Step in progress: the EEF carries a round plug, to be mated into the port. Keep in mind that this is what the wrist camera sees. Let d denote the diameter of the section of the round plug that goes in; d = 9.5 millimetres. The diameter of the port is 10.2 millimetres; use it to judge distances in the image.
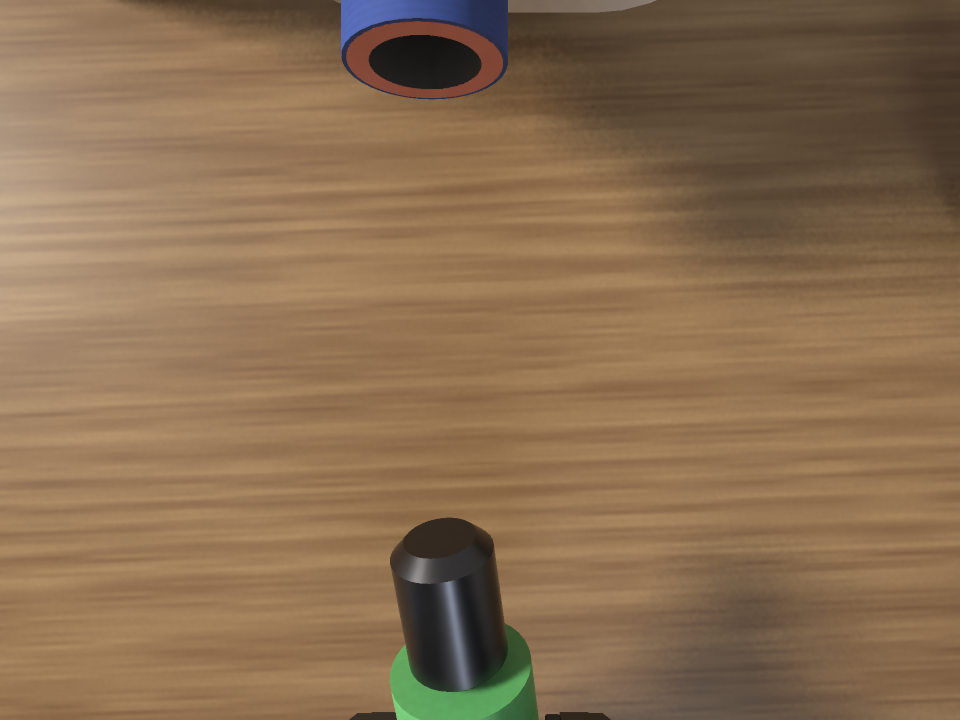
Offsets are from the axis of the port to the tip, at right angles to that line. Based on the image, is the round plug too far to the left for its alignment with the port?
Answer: No

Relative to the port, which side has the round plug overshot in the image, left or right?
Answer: Right

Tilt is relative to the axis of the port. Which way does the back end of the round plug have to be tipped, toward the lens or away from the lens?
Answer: Toward the lens

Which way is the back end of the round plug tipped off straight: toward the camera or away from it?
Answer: The back end is tipped away from the camera.

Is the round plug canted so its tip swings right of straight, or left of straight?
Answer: Left
